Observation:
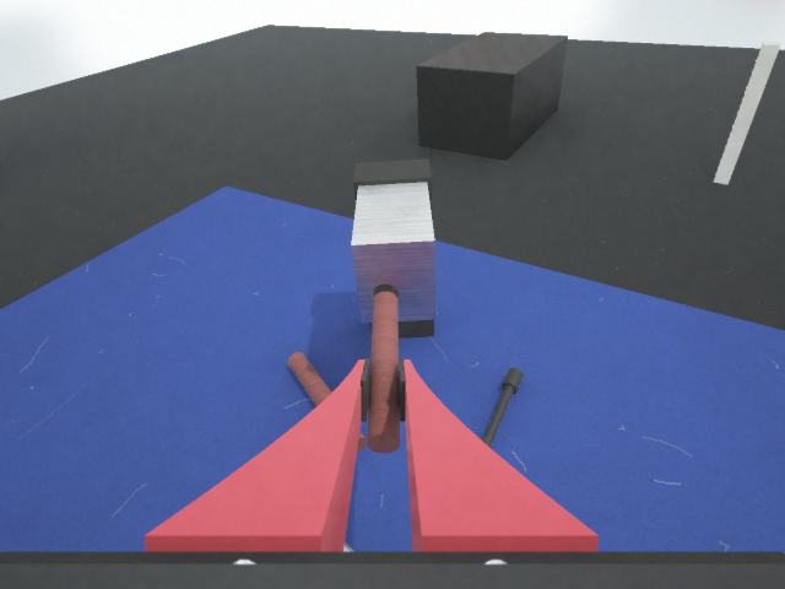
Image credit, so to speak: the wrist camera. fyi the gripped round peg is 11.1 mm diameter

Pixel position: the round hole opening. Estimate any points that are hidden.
[385, 294]

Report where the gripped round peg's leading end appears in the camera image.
[385, 300]

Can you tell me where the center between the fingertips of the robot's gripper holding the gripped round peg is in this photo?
[384, 376]

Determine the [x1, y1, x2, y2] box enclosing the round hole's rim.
[371, 284, 398, 305]

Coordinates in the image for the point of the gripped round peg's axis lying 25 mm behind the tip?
[385, 339]

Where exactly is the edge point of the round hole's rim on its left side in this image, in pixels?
[371, 294]

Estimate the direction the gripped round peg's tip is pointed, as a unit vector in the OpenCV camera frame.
[0.00, -0.62, 0.78]

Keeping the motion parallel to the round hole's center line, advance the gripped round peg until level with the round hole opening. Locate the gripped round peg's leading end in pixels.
[385, 298]

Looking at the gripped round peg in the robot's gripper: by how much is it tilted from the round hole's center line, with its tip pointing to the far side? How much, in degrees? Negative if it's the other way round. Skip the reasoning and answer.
-1
